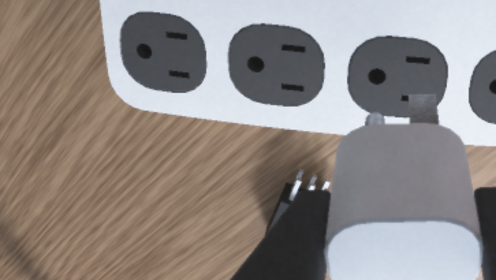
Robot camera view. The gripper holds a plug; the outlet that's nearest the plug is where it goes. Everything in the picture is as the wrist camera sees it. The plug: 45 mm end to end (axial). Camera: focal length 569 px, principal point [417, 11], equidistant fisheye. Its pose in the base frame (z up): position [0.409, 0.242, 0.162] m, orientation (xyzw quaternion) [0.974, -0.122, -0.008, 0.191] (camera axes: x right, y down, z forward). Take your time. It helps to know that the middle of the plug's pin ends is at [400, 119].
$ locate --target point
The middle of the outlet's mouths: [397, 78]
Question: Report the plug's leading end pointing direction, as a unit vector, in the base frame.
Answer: [0.00, 0.03, -1.00]
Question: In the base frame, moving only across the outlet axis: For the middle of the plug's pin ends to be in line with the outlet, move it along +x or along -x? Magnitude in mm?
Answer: 1.8 mm -x
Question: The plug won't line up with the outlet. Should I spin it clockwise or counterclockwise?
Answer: Spin it 7° clockwise.
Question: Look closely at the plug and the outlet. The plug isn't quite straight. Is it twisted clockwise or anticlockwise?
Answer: anticlockwise
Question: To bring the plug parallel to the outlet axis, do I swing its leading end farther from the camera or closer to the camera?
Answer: farther
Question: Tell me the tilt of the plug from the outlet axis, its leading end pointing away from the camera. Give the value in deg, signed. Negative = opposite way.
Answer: -2
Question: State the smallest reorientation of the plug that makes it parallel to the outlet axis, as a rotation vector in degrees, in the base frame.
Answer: [-2, 0, 0]
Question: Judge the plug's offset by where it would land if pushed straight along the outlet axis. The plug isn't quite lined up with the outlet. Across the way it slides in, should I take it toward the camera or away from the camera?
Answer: away
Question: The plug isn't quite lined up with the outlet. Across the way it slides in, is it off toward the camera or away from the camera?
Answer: toward
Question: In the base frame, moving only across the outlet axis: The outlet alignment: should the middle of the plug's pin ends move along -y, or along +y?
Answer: -y
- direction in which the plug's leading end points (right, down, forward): [-0.04, -0.41, 0.91]
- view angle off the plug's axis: 35 degrees
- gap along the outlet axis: 28.5 mm
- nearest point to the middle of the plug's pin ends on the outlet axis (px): [397, 135]
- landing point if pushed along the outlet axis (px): [399, 64]
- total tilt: 2 degrees
